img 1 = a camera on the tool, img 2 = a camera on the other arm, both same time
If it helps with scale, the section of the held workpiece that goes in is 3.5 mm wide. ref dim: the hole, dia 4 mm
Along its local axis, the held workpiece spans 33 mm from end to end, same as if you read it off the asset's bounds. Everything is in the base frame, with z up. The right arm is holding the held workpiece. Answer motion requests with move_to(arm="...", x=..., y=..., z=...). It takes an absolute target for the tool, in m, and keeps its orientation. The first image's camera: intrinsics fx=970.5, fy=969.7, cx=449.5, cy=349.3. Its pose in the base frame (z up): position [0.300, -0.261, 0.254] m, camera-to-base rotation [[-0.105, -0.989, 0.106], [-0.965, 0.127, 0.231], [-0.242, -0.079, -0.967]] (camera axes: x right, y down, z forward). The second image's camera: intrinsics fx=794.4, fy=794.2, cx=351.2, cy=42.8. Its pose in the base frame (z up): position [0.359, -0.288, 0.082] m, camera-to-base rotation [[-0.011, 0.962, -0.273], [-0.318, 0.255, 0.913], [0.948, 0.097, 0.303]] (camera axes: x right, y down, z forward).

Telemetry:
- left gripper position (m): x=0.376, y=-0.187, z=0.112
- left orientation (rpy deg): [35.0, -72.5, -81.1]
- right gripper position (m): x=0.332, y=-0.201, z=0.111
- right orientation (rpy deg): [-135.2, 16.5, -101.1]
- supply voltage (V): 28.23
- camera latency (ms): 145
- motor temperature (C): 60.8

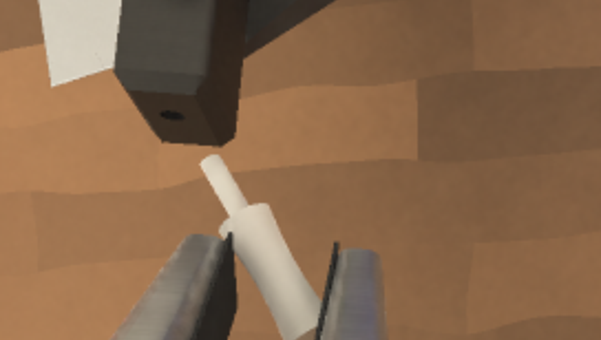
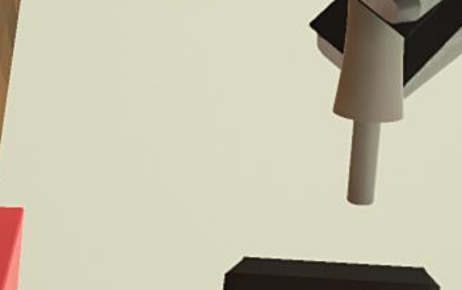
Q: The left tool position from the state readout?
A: x=0.376, y=-0.187, z=0.112
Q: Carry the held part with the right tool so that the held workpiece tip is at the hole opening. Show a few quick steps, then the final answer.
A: Now at x=0.332, y=-0.201, z=0.111
Move by x=0.008, y=0.006, z=0.000
x: 0.332 + 0.008 = 0.340
y: -0.201 + 0.006 = -0.195
z: 0.111 + 0.000 = 0.111
So: move_to(arm="right", x=0.340, y=-0.195, z=0.111)
